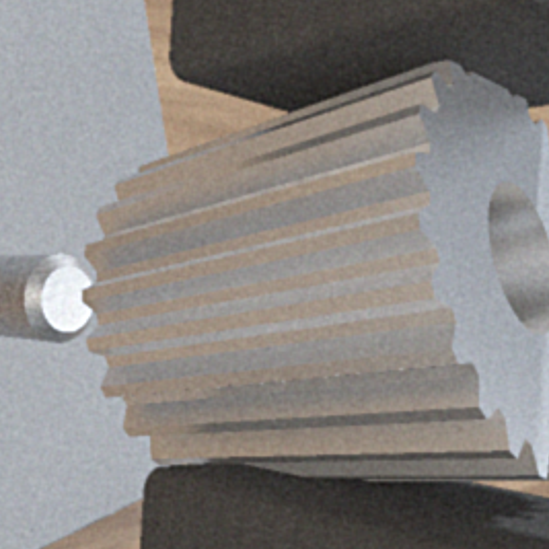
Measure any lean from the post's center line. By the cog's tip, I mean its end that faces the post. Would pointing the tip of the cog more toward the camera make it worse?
Yes

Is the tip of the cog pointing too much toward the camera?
Yes

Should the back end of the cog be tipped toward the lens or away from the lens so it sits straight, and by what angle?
Toward the lens, 4.6°

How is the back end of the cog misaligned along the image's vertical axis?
Tilted up

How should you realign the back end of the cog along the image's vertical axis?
Tilt it down

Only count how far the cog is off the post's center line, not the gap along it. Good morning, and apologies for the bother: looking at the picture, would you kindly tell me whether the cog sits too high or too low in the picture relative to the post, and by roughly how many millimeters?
Too low, by 0.6 mm
